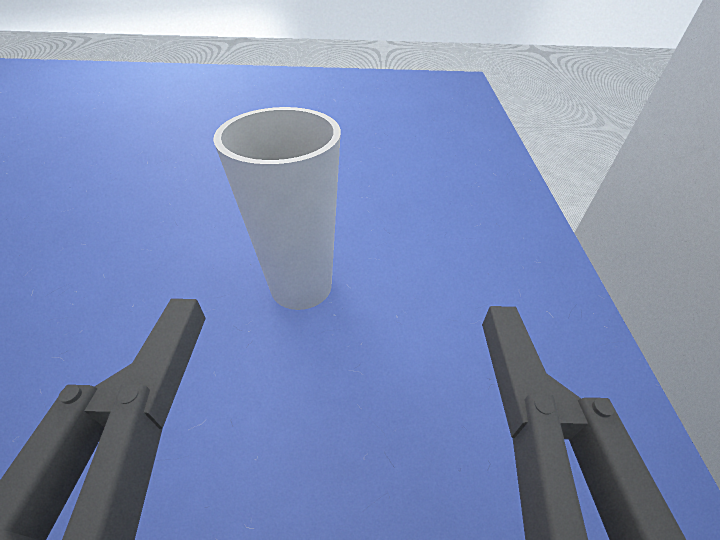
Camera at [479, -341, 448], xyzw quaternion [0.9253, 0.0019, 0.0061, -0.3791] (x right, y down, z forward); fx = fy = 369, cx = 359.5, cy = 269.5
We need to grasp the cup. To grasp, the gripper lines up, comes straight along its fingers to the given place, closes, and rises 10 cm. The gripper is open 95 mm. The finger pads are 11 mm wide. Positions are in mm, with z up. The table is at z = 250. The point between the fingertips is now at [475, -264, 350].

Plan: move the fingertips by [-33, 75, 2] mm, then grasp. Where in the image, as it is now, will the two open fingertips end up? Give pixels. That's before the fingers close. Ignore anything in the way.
[177, 182] and [378, 186]

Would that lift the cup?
No

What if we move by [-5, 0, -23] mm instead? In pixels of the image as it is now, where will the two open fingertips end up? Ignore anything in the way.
[207, 347] and [457, 353]

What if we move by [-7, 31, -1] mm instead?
[207, 248] and [447, 254]

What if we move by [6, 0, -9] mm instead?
[225, 324] and [495, 331]
